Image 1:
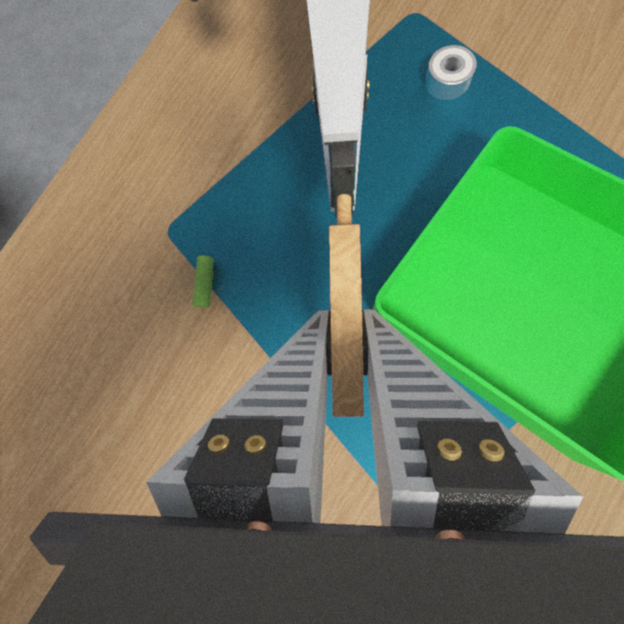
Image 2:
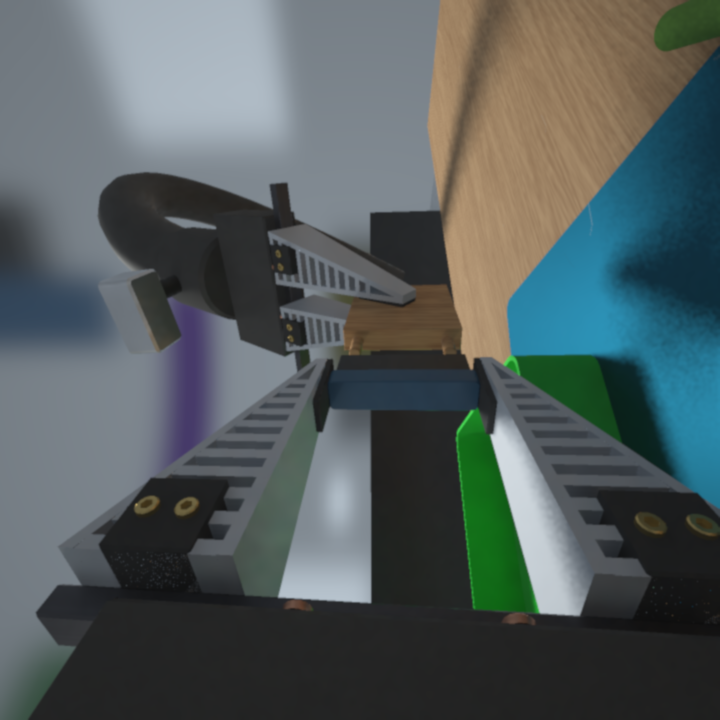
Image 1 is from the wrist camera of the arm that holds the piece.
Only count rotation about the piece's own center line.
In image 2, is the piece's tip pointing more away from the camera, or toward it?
Toward
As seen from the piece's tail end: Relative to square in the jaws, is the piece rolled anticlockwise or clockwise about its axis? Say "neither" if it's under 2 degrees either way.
neither
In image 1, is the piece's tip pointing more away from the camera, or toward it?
Away
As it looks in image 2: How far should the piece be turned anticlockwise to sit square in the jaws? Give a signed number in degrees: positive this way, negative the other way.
0
